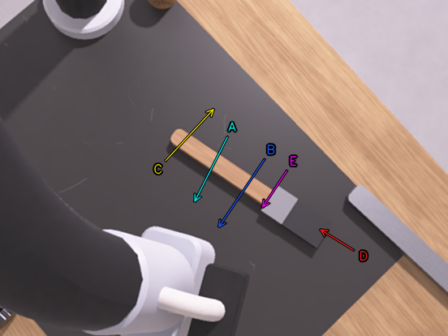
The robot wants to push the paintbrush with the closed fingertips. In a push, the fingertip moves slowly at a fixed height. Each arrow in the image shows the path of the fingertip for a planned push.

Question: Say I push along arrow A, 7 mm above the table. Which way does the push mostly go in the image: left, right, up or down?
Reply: down

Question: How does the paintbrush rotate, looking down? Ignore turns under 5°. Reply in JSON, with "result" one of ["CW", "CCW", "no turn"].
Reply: {"result": "CCW"}
